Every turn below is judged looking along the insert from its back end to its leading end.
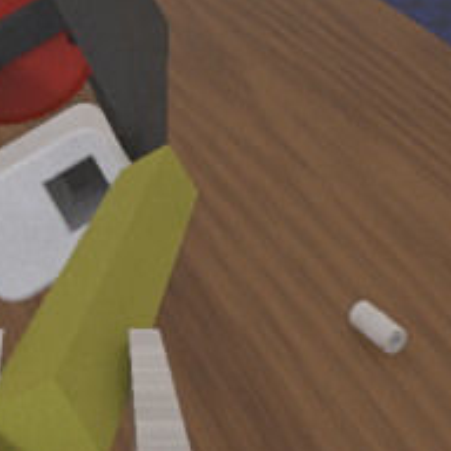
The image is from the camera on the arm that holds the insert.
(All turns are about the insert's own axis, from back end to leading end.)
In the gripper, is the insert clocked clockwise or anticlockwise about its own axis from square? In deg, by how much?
32° anticlockwise
